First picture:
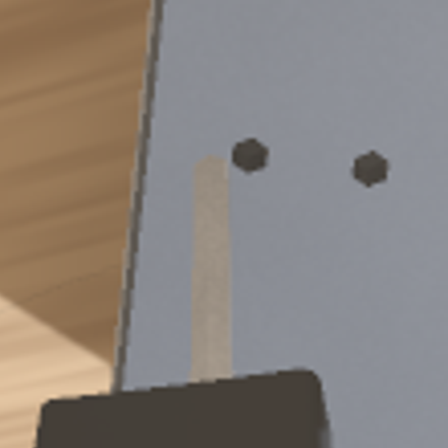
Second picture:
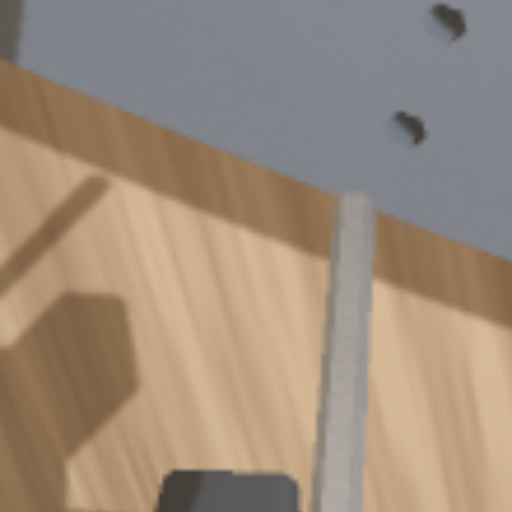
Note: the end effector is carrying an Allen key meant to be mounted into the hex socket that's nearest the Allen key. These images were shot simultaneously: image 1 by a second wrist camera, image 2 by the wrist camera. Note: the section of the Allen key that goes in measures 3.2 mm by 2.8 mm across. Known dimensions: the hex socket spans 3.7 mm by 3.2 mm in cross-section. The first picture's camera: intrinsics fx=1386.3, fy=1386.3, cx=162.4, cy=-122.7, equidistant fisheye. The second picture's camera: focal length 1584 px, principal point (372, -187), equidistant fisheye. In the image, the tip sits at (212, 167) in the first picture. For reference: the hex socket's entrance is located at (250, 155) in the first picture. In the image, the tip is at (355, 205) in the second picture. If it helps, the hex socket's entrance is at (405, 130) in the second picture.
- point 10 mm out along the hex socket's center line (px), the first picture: (247, 203)
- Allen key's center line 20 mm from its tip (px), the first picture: (212, 329)
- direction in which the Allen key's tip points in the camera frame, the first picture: [0.03, -0.43, 0.90]
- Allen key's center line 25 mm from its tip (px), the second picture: (340, 446)
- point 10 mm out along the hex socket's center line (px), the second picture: (372, 209)
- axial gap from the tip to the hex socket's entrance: 6.8 mm
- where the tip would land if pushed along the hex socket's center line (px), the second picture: (377, 153)
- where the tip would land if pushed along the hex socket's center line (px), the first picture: (216, 136)
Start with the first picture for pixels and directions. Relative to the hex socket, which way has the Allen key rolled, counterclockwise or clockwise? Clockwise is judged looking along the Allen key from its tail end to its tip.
counterclockwise
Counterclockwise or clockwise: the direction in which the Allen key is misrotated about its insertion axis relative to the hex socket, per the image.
counterclockwise
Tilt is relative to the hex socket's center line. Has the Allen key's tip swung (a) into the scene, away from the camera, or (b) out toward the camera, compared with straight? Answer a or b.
b
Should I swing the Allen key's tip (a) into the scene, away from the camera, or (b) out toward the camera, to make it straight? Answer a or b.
a
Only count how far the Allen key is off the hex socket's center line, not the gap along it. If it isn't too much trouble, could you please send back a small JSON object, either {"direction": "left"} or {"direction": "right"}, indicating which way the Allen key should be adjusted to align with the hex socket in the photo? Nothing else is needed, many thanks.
{"direction": "right"}
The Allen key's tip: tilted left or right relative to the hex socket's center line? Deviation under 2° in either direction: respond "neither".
left
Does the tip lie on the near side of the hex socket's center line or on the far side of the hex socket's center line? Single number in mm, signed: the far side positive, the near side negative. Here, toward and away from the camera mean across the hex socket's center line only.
-1.6
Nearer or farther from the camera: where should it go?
farther
